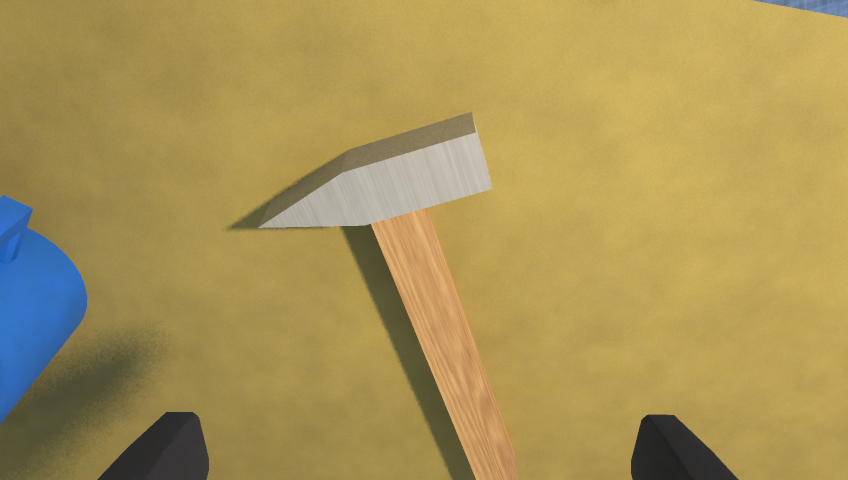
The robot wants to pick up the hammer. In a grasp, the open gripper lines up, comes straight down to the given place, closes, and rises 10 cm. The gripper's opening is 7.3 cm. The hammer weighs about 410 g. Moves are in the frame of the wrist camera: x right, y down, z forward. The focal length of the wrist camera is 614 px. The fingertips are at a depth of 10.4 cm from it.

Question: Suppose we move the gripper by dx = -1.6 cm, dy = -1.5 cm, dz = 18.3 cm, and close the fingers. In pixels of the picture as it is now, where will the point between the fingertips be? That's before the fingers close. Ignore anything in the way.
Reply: [387, 279]

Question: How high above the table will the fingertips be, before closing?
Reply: 0.8 cm

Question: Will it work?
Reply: Yes.

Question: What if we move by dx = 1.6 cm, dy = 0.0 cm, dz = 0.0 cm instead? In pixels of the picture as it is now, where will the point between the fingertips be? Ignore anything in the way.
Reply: [512, 439]

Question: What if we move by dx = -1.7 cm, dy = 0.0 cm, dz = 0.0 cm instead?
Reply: [317, 439]

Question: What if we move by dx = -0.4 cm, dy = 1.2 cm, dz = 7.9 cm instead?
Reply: [408, 393]

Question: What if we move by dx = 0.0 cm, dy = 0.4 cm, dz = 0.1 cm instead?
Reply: [420, 460]

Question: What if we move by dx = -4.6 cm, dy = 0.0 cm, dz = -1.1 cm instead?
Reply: [118, 465]

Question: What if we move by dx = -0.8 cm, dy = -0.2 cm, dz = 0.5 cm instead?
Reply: [373, 417]
